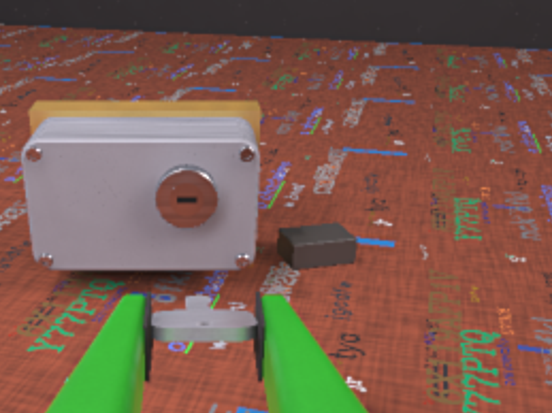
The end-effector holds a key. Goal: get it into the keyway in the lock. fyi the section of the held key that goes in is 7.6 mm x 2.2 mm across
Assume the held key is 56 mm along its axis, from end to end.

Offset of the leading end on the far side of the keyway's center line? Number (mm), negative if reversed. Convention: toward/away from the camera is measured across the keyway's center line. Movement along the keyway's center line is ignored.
3.6

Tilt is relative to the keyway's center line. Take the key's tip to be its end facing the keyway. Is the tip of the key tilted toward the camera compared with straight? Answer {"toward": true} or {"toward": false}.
{"toward": false}

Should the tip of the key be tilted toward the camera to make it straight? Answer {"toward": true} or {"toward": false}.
{"toward": true}

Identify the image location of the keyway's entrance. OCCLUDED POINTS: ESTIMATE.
(186, 199)

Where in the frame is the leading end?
(198, 299)

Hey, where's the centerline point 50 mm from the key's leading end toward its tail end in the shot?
(204, 330)

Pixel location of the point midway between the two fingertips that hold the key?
(203, 319)

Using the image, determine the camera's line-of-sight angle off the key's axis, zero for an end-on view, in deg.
9°

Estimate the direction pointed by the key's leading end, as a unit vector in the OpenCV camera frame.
[-0.02, -0.19, 0.98]

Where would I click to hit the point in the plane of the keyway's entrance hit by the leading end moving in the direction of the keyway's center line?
(197, 208)

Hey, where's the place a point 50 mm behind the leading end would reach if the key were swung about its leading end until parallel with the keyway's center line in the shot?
(199, 394)
